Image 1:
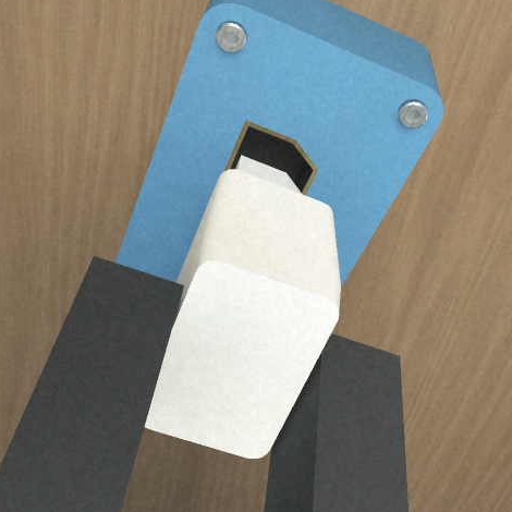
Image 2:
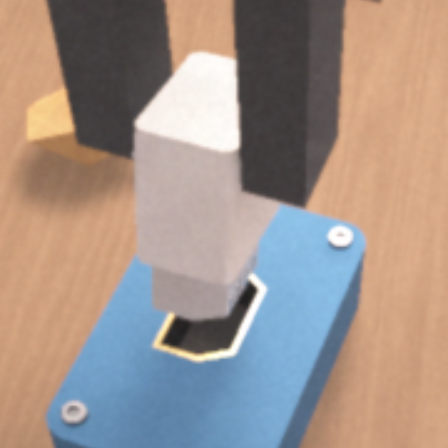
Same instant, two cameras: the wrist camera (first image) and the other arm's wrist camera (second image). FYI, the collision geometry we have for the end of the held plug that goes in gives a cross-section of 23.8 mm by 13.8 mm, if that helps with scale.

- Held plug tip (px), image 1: (253, 226)
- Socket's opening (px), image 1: (261, 191)
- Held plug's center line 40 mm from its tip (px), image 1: (235, 364)
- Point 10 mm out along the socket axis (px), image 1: (256, 222)
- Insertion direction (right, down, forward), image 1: [0.01, -0.58, 0.82]
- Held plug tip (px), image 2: (209, 282)
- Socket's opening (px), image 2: (213, 309)
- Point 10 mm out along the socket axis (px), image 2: (211, 278)
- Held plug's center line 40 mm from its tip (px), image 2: (213, 102)
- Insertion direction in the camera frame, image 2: [-0.01, 0.54, 0.84]
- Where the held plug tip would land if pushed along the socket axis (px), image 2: (211, 313)
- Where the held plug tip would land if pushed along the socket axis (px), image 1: (259, 195)

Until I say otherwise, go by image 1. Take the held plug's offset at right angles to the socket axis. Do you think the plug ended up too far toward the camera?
No

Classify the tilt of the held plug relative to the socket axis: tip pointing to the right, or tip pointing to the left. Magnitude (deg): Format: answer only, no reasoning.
Left, 1 degree

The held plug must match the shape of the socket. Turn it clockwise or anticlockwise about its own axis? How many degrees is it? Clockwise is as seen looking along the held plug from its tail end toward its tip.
0 degrees

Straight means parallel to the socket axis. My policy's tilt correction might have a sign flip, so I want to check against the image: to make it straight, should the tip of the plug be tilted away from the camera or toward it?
The tip should be tilted toward the camera.
